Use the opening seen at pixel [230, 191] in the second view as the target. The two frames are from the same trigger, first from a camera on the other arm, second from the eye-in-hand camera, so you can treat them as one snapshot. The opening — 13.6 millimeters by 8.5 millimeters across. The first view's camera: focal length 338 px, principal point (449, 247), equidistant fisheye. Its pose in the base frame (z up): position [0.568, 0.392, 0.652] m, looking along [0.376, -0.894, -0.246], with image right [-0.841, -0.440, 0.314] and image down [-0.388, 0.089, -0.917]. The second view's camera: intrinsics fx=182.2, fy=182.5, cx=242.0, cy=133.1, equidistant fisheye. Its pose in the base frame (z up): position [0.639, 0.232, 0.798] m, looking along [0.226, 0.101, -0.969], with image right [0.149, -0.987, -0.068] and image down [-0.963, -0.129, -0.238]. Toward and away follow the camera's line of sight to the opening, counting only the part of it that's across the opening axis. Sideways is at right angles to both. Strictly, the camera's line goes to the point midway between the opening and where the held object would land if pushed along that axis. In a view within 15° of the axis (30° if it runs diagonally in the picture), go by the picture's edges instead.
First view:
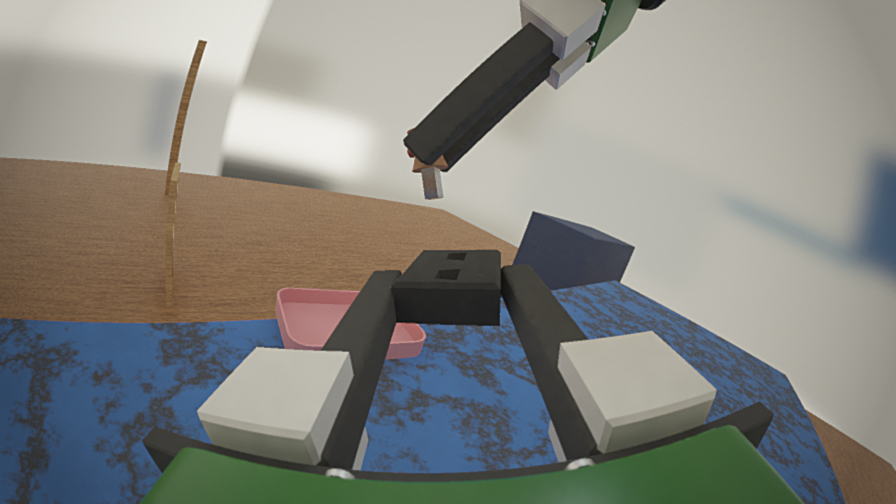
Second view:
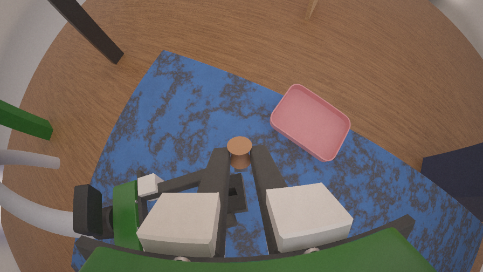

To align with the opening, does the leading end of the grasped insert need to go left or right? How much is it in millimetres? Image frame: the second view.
Left, 20.3 mm
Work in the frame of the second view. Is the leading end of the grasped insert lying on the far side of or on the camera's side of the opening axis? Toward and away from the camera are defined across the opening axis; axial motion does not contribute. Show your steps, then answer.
The second view: tip at (240, 168), opening at (230, 191)
The first view: tip at (434, 198), opening at (456, 256)
Let g be the gap along the axis, d the offset away from the second view's camera, and s the offset to the right in the second view
s ≈ 20.3 mm
In the second view it looks 10.1 mm out along the axis: 0.35 g + 0.93 d - 0.15 s = 10.1
In the first view it looks 28.7 mm out along the axis: 0.96 g - 0.07 d + 0.26 s = 28.7
Solving: g = 24.7 mm, d = 4.8 mm
So: Far side
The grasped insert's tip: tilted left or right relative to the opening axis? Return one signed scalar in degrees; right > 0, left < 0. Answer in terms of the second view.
-11
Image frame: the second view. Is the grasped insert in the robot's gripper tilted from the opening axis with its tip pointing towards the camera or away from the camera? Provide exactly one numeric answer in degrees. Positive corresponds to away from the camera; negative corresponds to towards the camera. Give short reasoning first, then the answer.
Tip at (240, 168)
30 mm back along its center line: (239, 149)
If it were straight, that would be at (234, 153)
The difference has a component of 1.7 px away from the camera
At about 1.12 px/mm, that's 1.7 / 1.12 = 1.5 mm
Its back end leans asin(1.5 / 30) = 3° that way, so its tip points towards the camera
So: -3
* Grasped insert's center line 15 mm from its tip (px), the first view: (429, 168)
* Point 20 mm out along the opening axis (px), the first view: (454, 212)
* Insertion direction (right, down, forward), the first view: [0.04, 0.97, 0.24]
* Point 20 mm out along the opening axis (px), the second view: (225, 186)
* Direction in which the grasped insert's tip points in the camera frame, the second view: [0.03, 0.67, 0.74]
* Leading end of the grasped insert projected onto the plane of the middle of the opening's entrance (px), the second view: (245, 177)
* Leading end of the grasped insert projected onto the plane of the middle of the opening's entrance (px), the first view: (436, 247)
